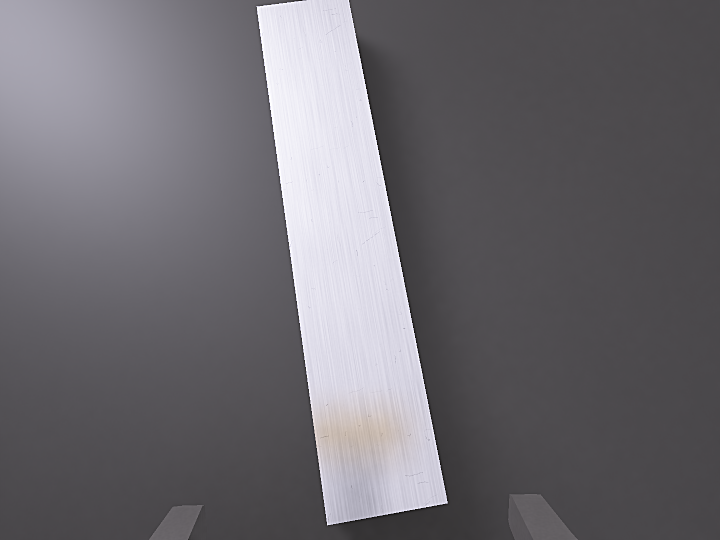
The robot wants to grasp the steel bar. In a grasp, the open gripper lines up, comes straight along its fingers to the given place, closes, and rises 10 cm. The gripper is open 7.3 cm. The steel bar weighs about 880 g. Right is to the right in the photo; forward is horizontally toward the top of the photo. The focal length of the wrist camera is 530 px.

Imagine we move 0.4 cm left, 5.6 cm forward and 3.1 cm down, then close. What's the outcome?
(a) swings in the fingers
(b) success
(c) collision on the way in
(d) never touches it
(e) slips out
a

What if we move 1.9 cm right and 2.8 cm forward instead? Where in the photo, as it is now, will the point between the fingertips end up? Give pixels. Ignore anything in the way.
(433, 391)

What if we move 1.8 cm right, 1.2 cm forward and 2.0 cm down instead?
(423, 453)

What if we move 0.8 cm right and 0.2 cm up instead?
(391, 513)

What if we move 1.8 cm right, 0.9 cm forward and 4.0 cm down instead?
(413, 460)
